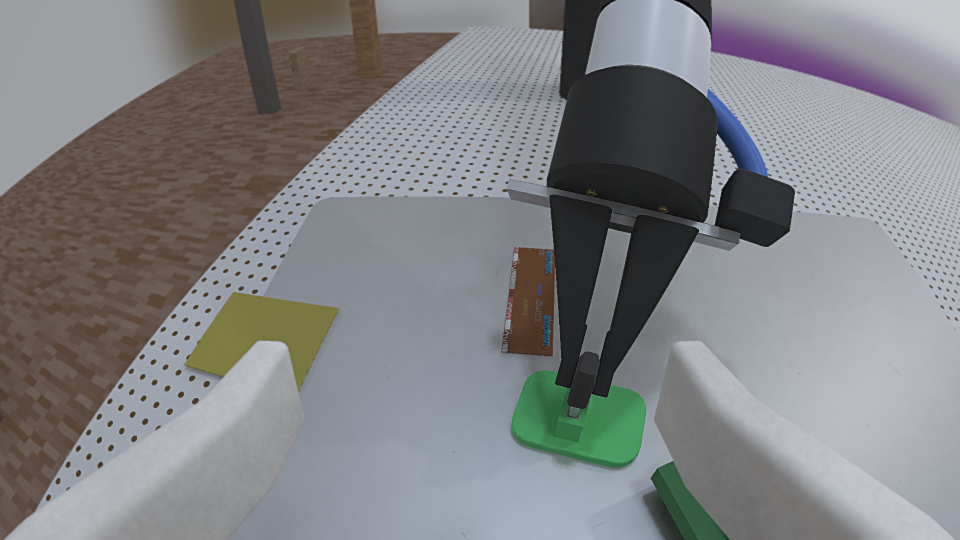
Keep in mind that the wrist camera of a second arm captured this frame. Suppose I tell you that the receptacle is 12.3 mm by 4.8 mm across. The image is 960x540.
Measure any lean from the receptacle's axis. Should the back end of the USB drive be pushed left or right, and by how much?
Left, 2°

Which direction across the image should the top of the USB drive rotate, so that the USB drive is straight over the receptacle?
Left
